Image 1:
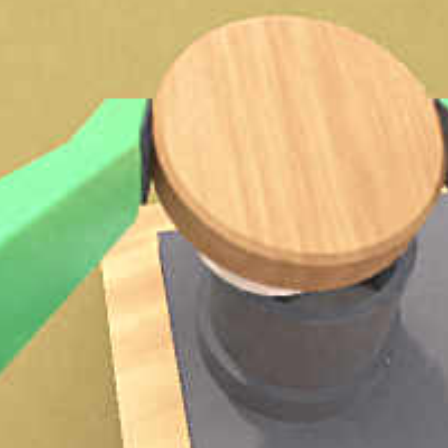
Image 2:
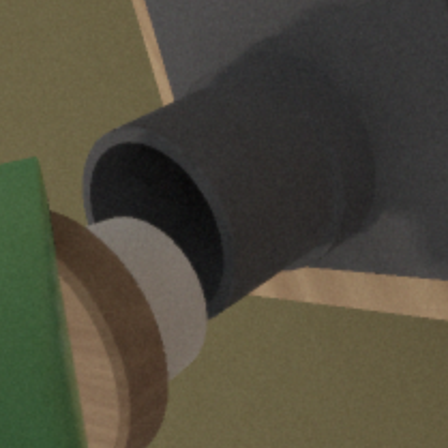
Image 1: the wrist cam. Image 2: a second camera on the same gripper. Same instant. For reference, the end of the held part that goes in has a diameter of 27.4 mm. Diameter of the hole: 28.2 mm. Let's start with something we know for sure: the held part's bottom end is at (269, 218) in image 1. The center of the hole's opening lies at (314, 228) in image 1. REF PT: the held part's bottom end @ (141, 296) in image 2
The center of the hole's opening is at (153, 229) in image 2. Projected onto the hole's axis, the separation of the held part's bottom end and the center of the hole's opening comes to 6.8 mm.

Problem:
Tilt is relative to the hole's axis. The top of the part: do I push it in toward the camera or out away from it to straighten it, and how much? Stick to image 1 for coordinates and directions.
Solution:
Out away from the camera, 3 degrees

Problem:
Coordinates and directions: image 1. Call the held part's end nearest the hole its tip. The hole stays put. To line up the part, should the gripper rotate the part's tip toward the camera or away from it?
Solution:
Rotate the tip 3° toward the camera.

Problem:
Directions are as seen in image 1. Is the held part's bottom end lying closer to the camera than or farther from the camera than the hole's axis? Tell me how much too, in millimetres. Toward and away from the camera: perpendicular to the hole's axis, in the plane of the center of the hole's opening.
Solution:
Closer, 4 mm

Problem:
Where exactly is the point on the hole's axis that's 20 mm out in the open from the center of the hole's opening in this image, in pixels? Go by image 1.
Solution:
(330, 152)

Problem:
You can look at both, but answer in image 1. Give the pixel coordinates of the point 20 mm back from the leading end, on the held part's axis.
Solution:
(296, 145)

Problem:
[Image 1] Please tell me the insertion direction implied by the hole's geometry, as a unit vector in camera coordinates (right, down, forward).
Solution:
[-0.02, 0.62, 0.79]

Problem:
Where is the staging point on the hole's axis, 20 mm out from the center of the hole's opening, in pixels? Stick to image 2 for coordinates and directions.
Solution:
(55, 284)

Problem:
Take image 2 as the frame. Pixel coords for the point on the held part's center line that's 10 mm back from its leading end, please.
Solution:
(95, 321)

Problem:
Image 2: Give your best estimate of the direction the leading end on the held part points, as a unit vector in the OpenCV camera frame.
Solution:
[0.75, -0.34, 0.56]

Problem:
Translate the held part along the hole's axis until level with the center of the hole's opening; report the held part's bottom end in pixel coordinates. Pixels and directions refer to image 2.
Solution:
(171, 277)

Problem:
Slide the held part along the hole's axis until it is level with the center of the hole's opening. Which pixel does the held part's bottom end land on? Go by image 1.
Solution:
(265, 241)
